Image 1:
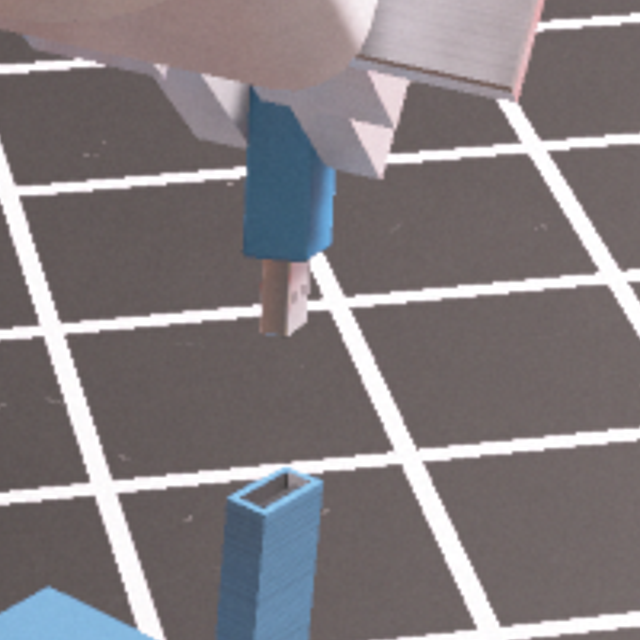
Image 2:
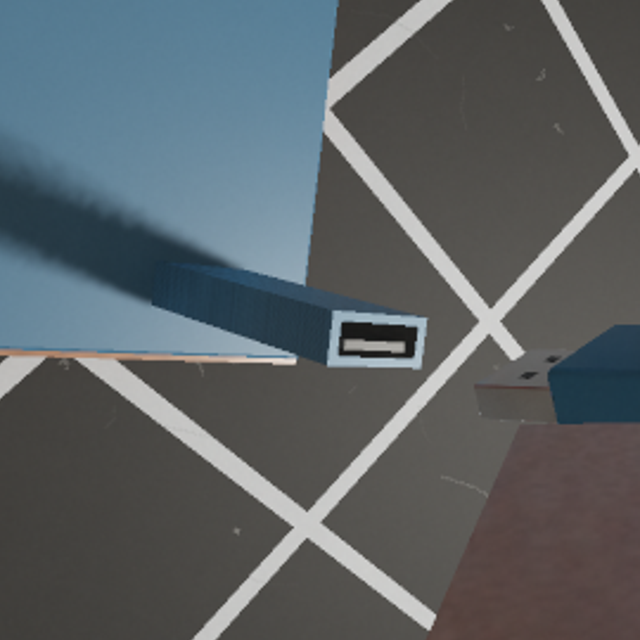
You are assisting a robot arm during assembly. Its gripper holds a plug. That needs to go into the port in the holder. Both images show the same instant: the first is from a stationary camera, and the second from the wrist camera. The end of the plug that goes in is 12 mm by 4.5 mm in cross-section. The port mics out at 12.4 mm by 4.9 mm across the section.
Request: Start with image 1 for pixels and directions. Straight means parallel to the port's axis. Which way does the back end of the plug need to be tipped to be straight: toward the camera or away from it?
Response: The back end needs to be tipped toward the camera.

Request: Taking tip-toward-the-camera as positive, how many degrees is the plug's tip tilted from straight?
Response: 15 degrees

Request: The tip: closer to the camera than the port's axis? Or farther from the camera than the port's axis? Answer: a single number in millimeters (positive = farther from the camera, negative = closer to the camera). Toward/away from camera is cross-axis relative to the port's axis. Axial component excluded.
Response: -1.6

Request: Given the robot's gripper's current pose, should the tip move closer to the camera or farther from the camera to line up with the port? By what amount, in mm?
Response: Farther, 1.6 mm

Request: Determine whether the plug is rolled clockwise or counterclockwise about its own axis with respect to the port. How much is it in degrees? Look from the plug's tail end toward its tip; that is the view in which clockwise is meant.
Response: Counterclockwise, 22°

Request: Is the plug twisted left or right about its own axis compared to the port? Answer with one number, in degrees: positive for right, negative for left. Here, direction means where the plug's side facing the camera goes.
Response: 22
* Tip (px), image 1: [283, 328]
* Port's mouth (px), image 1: [275, 489]
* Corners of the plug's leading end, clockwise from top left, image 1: [258, 334], [278, 320], [307, 322], [287, 337]
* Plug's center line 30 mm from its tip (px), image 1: [292, 134]
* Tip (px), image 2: [506, 383]
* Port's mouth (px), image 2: [379, 340]
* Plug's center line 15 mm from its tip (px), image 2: [610, 386]
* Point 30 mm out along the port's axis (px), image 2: [522, 384]
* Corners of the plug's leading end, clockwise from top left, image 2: [471, 385], [530, 348], [537, 381], [480, 420]
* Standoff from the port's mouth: 29.1 mm
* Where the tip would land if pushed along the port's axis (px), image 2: [367, 340]
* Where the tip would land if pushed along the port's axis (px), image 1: [268, 493]

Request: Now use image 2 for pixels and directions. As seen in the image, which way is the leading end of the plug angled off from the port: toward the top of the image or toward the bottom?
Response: bottom

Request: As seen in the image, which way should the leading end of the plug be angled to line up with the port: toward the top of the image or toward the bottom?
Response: top
